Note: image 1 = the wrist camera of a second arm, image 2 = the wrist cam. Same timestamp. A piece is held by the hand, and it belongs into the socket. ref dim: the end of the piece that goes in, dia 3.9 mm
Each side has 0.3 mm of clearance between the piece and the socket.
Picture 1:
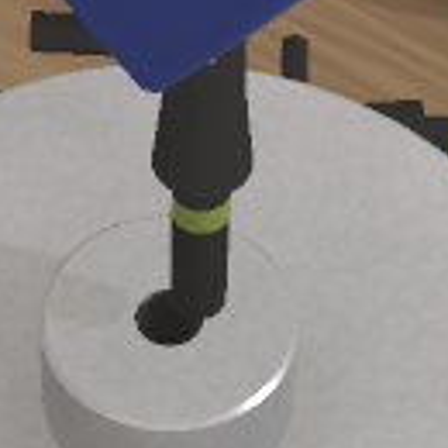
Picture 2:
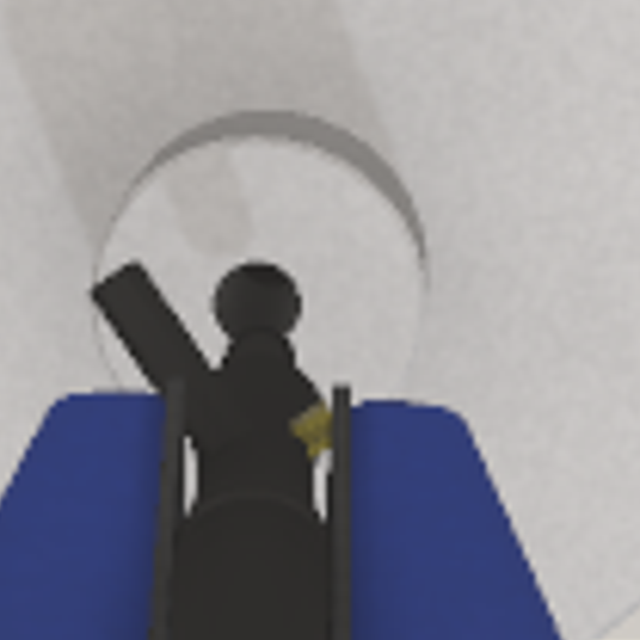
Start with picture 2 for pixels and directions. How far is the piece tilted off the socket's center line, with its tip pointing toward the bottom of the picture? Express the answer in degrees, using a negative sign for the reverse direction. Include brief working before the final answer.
Tip at (259,361)
30 mm back along its center line: (254,510)
If it were straight, that would be at (212,541)
The difference has a component of 31.2 px toward the top of the picture
At about 22.65 px/mm, that's 31.2 / 22.65 = 1.4 mm
Its rear end leans asin(1.4 / 30) = 3° that way, so its tip points toward the bottom of the picture
So: 3
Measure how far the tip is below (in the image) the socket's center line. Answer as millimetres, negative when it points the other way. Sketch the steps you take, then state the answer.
Tip at (259,361), socket at (257,304)
Gap along the axis ≈ 3.8 mm
Pushed straight in, it lands at (264,343)
Its miss has a component of 38.4 px toward the bottom of the picture
Scale that way ≈ 17.66 px/mm
Offset = 38.4 / 17.66 = 2.2 mm
So: 2.2
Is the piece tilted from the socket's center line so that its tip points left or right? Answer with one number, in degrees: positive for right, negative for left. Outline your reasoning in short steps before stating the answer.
Tip at (259,361)
30 mm back along its center line: (254,510)
If it were straight, that would be at (212,541)
The difference has a component of 42.1 px right
At about 23.94 px/mm, that's 42.1 / 23.94 = 1.8 mm
Its rear end leans asin(1.8 / 30) = 3° that way, so its tip points left
So: -3
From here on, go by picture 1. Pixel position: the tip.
(197,298)
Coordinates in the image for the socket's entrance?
(169,317)
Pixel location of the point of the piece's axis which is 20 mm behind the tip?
(204,101)
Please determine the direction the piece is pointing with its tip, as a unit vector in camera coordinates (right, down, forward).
[-0.02, 0.59, 0.81]
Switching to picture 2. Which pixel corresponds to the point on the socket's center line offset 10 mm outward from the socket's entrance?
(244,350)
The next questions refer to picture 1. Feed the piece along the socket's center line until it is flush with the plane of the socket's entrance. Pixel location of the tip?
(196,330)
